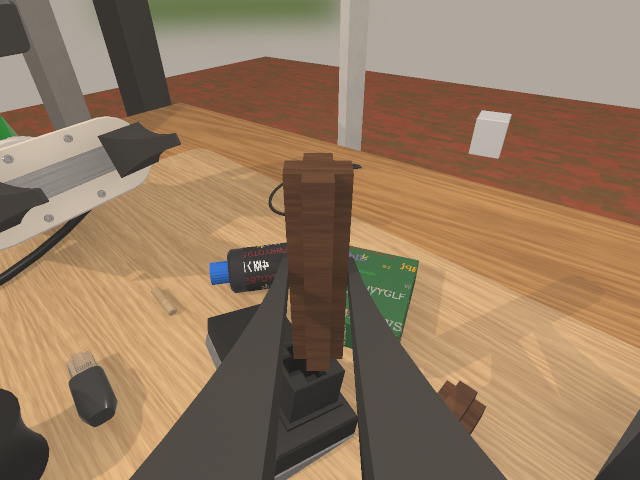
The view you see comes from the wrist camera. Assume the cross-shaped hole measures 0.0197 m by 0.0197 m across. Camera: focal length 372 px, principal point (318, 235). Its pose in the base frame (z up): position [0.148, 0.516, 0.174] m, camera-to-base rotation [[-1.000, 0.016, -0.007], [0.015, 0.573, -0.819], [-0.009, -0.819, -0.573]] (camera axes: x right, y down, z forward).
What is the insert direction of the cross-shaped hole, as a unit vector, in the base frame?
[0.15, 0.09, -0.98]

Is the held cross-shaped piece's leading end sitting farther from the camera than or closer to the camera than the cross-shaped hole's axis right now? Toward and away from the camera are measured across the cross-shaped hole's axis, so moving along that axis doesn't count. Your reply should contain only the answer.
Closer

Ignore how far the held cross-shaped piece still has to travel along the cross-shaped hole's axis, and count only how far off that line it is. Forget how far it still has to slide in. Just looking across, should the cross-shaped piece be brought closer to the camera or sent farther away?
farther away

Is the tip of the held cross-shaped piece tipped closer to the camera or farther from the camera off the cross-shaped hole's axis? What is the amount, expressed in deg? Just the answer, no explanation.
Farther, 7 degrees

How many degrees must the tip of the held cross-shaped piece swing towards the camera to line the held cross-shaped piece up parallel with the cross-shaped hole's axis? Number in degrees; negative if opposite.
7

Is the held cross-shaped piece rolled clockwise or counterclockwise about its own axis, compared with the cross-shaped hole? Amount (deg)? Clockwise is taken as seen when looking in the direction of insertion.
Clockwise, 31 degrees

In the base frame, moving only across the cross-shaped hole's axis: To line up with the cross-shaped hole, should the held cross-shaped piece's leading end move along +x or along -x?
+x

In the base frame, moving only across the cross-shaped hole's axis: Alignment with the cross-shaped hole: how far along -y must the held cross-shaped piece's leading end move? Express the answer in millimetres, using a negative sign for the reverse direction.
5.5

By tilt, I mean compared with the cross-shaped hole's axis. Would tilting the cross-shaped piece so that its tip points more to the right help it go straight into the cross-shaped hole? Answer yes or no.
no

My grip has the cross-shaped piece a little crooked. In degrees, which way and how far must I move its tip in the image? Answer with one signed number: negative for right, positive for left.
7°

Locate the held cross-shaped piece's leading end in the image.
(318, 350)

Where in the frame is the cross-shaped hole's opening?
(306, 358)

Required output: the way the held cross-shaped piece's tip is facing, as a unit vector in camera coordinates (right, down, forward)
[0.00, 0.81, 0.58]

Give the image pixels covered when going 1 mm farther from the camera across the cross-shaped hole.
1.8

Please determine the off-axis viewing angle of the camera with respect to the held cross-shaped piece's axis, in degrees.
37 degrees

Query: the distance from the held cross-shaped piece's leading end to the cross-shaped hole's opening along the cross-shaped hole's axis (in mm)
11.7 mm

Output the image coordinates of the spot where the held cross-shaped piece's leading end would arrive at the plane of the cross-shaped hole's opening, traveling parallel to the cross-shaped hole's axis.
(314, 369)

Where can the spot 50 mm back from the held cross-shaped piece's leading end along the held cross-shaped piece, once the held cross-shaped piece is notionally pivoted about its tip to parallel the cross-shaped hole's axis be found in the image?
(338, 245)

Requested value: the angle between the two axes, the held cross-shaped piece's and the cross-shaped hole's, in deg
10 degrees
